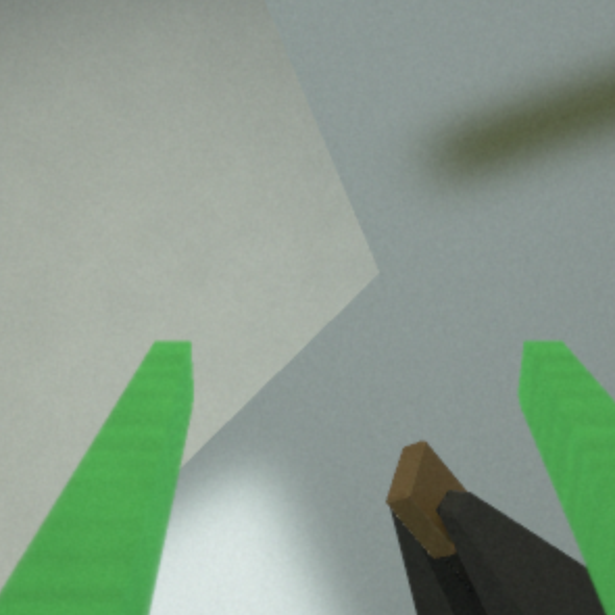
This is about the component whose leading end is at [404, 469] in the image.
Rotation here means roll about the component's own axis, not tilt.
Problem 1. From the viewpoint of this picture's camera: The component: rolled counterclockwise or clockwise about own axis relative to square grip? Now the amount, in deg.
Counterclockwise, 22 deg
